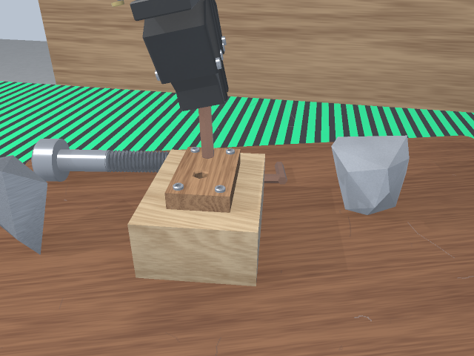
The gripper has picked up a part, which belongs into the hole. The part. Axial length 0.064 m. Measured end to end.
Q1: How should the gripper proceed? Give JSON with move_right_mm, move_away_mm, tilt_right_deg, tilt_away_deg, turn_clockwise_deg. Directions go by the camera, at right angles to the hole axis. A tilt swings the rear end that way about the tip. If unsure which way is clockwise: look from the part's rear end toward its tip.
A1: {"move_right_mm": -4.2, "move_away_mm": -2.2, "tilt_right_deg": 2, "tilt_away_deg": 1, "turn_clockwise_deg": 5}

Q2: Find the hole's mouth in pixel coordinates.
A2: (200, 174)

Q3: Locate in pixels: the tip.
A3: (208, 156)

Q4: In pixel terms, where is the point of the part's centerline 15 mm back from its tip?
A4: (206, 129)

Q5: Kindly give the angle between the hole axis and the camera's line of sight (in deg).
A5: 62

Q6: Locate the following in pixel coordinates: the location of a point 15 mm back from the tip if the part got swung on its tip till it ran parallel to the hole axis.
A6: (207, 129)

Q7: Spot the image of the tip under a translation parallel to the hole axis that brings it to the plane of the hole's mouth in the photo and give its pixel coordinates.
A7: (208, 172)
